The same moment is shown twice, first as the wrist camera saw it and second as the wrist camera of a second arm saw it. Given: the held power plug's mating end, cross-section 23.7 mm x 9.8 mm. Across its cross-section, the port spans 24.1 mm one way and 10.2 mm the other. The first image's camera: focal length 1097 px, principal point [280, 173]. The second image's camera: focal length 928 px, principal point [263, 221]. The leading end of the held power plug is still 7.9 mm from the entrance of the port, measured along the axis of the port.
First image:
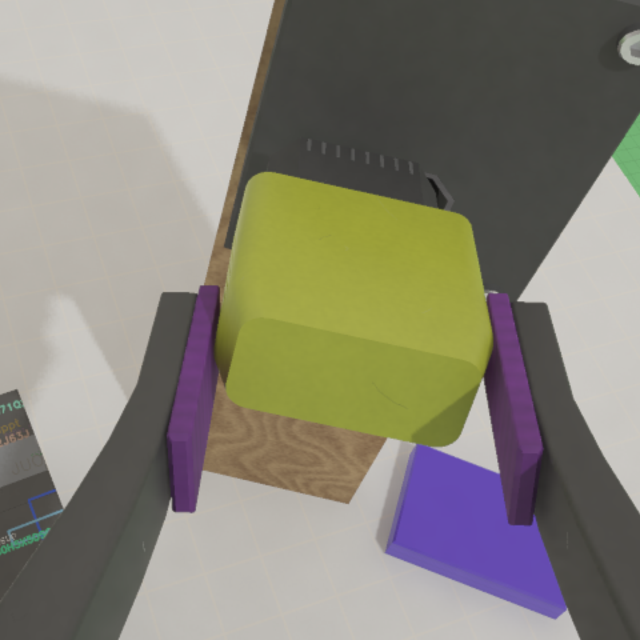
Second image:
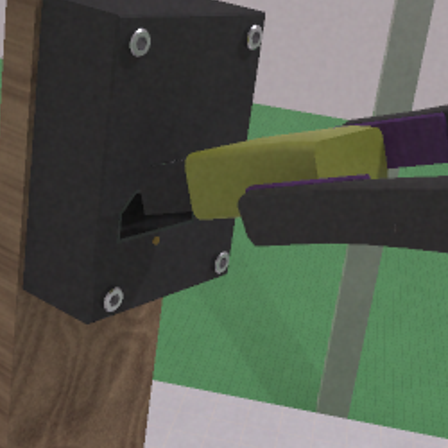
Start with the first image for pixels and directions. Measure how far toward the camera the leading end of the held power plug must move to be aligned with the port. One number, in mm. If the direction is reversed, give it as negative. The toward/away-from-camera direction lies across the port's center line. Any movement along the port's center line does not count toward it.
-10.0
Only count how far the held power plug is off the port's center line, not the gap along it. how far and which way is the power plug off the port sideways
2.7 mm left
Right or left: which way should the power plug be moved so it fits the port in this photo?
right
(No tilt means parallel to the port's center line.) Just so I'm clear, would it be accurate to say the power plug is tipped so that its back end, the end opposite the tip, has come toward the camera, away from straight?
Yes
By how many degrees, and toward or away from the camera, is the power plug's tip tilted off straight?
21 degrees, away from the camera.
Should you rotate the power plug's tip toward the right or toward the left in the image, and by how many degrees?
Toward the right, 4°
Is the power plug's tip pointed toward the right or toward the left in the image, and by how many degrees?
Toward the left, 4°
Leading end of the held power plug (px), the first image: [351, 179]
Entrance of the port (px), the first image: [369, 186]
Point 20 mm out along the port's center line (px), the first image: [354, 293]
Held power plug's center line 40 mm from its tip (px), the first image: [352, 353]
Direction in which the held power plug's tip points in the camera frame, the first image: [0.06, -0.46, 0.89]
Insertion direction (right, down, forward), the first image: [0.15, -0.74, 0.65]
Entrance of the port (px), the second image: [159, 208]
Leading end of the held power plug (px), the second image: [177, 182]
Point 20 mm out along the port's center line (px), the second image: [225, 236]
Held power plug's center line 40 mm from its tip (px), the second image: [330, 166]
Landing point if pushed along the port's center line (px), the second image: [151, 172]
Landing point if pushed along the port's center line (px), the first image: [357, 138]
